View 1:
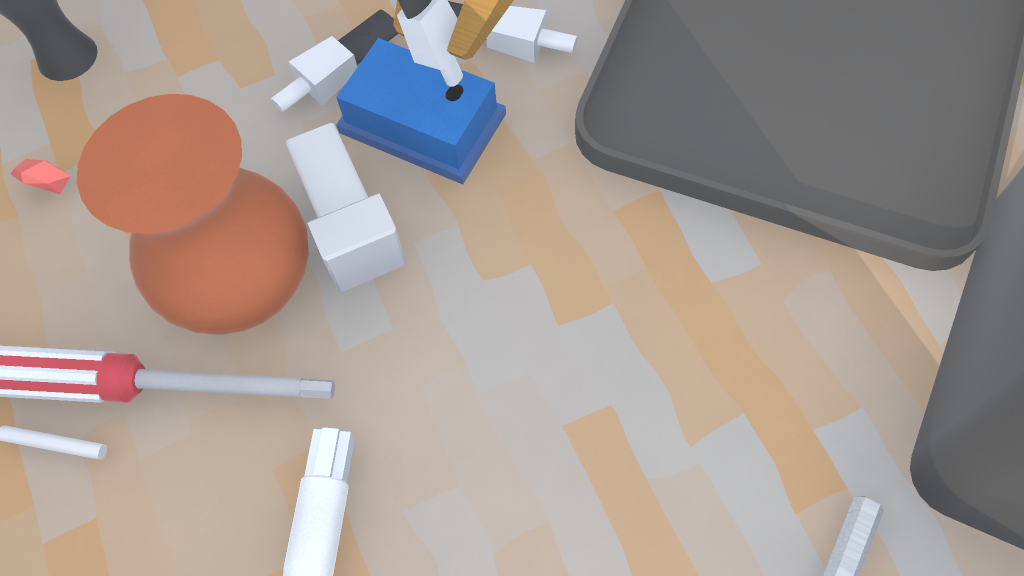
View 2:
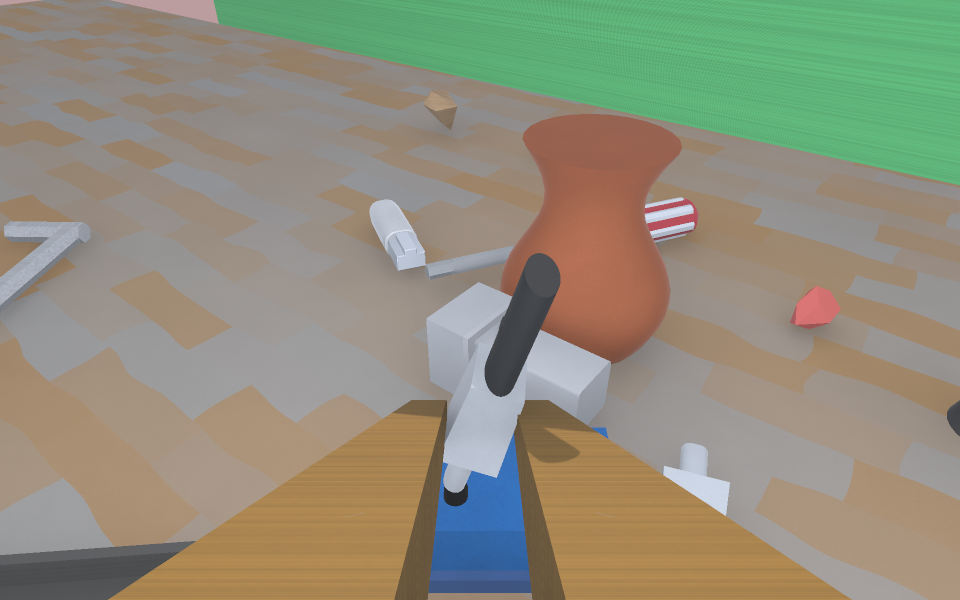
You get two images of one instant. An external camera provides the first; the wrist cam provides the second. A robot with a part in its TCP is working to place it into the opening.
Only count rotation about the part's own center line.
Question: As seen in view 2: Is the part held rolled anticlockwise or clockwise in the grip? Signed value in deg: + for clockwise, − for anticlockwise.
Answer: 7
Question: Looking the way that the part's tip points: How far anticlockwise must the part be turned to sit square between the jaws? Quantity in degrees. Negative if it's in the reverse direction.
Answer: 7
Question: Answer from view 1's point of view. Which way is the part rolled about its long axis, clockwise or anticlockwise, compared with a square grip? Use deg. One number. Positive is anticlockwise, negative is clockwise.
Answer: -7
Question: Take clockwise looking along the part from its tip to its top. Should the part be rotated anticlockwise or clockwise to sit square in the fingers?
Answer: clockwise
